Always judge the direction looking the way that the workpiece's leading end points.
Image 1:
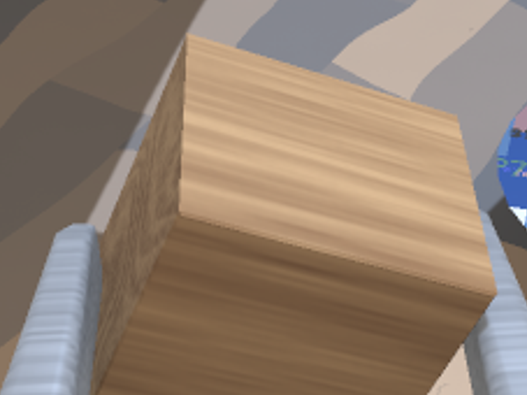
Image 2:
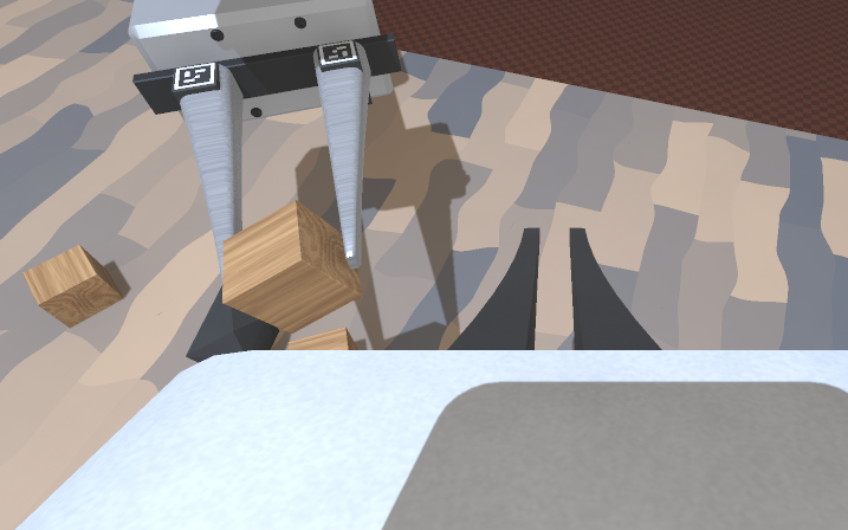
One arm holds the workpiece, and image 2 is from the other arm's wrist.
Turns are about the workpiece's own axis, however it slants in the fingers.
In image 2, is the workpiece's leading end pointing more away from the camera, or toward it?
toward
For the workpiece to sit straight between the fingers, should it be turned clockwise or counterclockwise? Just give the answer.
counterclockwise
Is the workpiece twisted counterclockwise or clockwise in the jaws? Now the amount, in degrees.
23 degrees clockwise
